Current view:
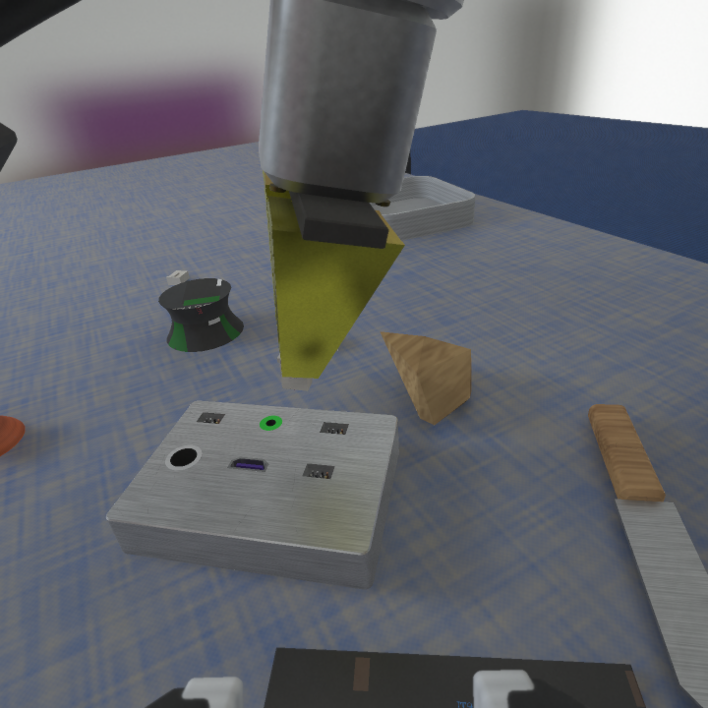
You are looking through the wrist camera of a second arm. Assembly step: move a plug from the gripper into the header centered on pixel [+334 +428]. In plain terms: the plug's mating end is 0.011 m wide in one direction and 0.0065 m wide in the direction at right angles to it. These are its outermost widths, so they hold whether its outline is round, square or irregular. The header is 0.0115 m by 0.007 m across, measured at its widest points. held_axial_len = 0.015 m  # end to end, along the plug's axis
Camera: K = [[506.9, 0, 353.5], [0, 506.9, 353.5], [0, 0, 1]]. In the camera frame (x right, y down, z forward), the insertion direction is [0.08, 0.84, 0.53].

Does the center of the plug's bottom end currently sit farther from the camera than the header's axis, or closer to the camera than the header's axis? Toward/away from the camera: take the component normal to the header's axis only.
farther
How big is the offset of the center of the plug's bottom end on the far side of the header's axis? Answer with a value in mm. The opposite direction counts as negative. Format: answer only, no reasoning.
4.4
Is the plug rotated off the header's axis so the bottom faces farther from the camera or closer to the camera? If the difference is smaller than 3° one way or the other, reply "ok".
ok
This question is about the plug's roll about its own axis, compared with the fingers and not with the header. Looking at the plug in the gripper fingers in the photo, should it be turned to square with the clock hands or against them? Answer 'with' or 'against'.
against
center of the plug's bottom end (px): [297, 385]
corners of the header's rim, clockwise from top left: [323, 421], [349, 423], [345, 434], [319, 432]
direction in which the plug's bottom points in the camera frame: [0.01, 0.85, 0.53]
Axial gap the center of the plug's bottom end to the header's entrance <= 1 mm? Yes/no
no
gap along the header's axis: 22.1 mm
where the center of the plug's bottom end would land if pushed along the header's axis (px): [304, 426]
